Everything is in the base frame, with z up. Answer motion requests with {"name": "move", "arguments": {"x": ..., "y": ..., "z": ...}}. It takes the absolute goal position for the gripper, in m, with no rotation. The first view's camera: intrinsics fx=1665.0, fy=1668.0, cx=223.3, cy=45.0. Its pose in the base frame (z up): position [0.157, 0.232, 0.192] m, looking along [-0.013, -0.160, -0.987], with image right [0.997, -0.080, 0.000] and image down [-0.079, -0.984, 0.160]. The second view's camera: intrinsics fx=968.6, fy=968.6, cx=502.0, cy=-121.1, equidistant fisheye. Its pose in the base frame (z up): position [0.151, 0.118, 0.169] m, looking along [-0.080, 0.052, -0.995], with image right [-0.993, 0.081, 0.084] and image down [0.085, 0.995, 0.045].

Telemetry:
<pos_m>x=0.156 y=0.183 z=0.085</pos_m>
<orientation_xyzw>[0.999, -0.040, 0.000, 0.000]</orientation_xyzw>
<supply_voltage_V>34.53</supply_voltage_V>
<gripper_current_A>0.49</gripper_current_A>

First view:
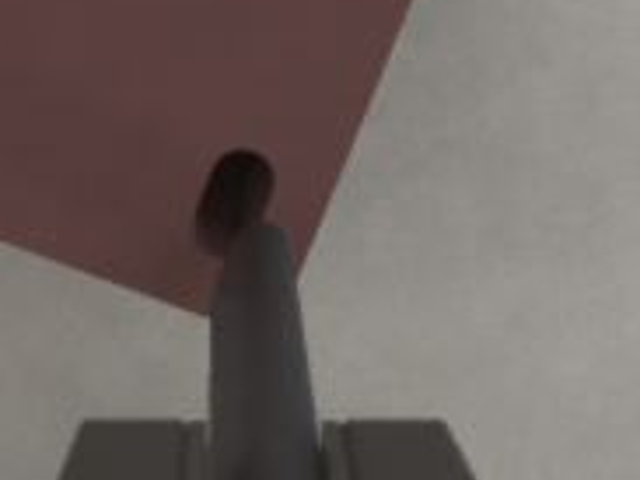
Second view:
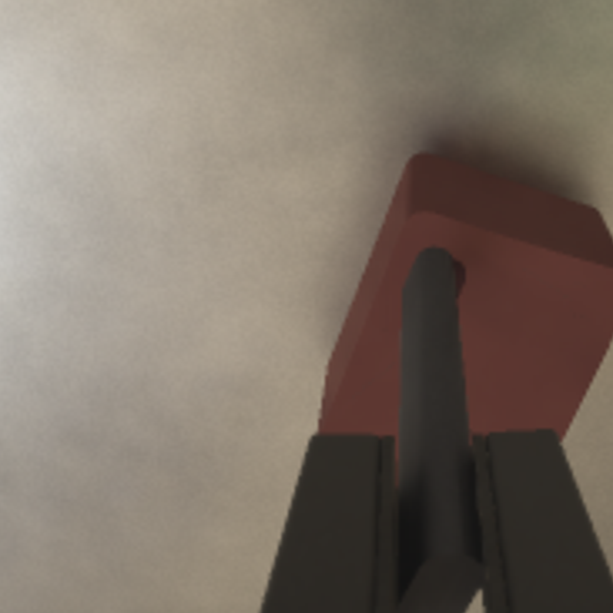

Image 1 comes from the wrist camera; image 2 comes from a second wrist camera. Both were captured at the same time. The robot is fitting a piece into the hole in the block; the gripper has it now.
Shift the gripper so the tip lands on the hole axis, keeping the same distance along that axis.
{"name": "move", "arguments": {"x": 0.155, "y": 0.188, "z": 0.085}}
